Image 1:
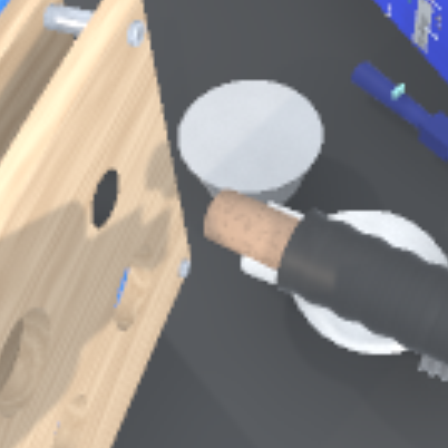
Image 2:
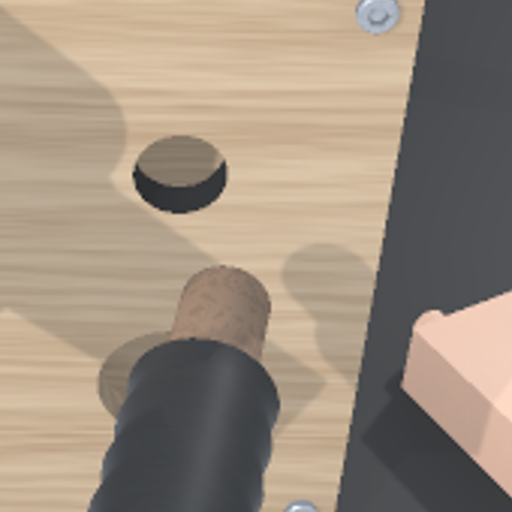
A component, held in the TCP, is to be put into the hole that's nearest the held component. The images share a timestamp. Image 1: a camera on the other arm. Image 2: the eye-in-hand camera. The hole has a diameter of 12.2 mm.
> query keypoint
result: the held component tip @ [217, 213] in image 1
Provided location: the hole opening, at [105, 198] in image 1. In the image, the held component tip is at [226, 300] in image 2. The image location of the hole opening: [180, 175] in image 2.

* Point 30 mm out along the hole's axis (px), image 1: [250, 238]
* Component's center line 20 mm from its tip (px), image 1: [307, 253]
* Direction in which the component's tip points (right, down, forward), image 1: [-0.87, -0.40, 0.29]
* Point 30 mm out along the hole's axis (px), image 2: [186, 329]
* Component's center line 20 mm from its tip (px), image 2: [199, 410]
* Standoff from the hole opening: 21.3 mm
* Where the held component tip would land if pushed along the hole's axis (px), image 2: [219, 195]
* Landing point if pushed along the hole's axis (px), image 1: [118, 186]

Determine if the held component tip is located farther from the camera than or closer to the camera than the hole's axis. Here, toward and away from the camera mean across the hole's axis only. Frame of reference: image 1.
Farther

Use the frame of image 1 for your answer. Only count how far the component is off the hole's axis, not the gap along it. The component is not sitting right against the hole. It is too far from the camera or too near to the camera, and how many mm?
Too far from the camera, by 5.2 mm.

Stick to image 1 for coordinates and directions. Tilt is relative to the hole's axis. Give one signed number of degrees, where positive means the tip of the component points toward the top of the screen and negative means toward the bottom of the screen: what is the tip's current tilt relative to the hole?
8

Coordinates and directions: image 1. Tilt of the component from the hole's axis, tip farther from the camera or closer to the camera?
Farther

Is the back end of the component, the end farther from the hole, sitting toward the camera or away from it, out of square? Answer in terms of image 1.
Toward the camera

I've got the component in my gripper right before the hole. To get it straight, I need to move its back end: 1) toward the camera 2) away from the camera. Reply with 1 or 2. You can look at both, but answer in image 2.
2

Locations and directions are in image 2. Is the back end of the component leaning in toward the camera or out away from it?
toward

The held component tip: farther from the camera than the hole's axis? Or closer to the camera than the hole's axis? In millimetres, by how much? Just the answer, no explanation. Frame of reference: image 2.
3.5 mm farther
